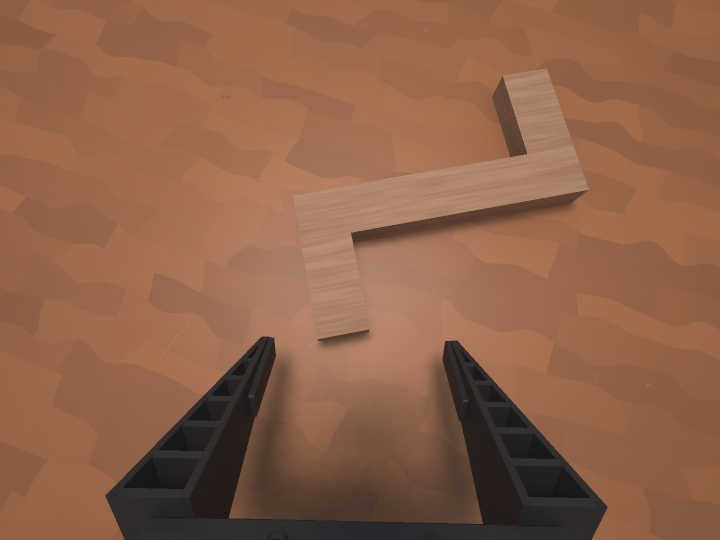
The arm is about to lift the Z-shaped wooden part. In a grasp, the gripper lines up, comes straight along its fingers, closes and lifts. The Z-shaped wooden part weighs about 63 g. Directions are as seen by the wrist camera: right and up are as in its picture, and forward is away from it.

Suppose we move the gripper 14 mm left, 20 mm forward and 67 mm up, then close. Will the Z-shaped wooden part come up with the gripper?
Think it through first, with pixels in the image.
Open fingertips: (255, 194) and (404, 197)
Their height above the table: 30 mm
Way in: clear.
Between the pads: nothing. They close 12 mm short of it.
Answer: No

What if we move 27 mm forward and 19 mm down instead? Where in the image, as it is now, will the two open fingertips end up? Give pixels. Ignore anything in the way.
(288, 373) and (432, 376)

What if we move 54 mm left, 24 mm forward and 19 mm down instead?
(172, 375) and (319, 379)

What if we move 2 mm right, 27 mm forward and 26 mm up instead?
(290, 281) and (435, 284)
